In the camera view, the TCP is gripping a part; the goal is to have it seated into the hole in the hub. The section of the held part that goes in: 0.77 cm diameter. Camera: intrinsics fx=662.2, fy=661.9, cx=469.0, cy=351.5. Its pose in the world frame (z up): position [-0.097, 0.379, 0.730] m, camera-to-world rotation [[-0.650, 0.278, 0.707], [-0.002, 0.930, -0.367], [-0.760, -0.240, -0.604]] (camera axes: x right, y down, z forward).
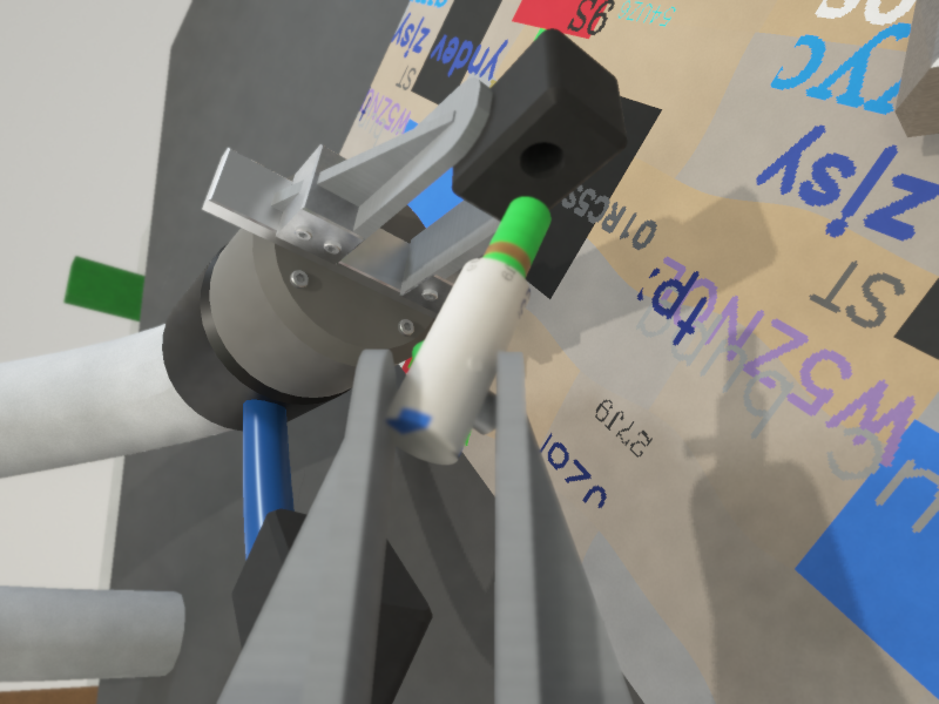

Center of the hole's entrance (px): (542, 160)
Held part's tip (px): (530, 213)
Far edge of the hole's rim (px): (543, 178)
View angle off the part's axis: 46.9°
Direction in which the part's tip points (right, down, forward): [0.37, -0.78, 0.50]
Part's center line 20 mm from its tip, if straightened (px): (533, 304)
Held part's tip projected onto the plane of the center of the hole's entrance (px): (528, 148)
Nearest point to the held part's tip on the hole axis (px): (545, 225)
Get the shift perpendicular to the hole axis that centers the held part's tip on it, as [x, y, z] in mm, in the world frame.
[0.1, 0.7, -4.0]
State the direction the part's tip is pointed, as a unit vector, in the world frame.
[-0.10, -0.91, -0.40]
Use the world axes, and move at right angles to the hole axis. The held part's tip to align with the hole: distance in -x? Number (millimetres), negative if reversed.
0
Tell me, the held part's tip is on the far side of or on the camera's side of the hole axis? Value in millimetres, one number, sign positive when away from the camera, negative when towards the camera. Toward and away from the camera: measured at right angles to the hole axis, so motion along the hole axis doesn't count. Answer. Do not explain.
-3
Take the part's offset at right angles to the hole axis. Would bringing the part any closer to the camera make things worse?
Yes
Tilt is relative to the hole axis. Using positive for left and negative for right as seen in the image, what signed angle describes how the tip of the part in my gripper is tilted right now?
-20.5°
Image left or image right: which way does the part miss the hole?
Image left
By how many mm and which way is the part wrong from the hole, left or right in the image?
3 mm left
